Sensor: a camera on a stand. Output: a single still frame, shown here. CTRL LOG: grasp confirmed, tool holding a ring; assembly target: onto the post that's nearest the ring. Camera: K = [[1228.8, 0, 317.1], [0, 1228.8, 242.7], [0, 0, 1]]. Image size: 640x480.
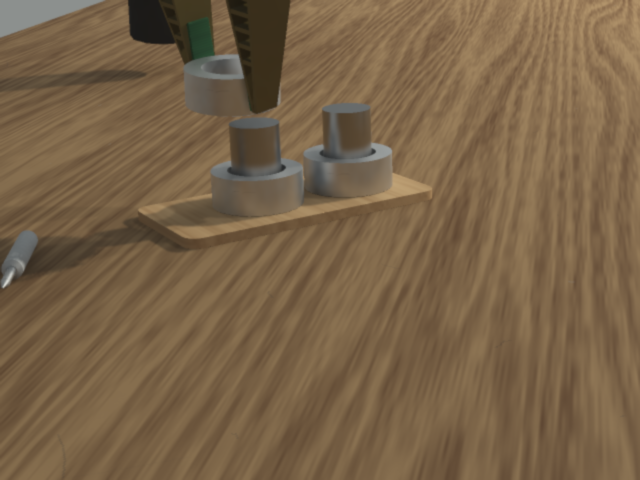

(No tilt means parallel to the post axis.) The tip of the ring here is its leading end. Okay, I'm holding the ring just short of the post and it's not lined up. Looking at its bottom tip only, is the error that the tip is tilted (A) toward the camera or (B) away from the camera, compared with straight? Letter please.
B
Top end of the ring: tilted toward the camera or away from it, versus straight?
Toward
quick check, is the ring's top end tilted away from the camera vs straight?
no
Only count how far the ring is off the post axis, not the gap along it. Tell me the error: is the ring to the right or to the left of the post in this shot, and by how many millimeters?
To the left, 9 millimeters
